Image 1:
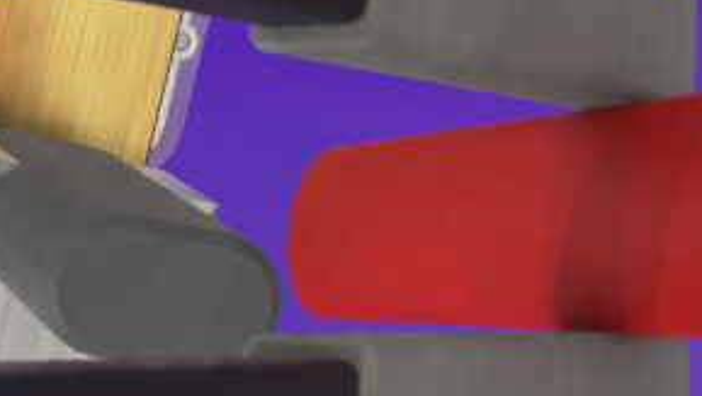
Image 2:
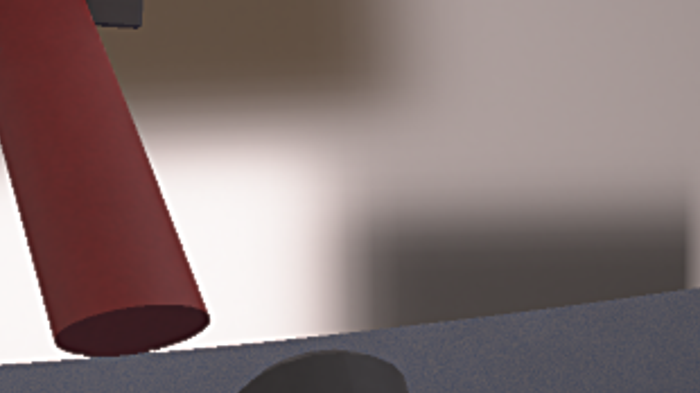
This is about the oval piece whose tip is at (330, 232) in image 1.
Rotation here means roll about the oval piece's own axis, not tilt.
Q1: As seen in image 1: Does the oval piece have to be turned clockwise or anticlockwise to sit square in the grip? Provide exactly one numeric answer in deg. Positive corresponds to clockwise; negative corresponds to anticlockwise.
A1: -6

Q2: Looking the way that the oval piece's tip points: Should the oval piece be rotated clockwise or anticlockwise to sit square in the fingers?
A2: Anticlockwise

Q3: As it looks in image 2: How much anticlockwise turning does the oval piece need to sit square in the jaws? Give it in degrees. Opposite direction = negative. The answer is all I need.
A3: -6
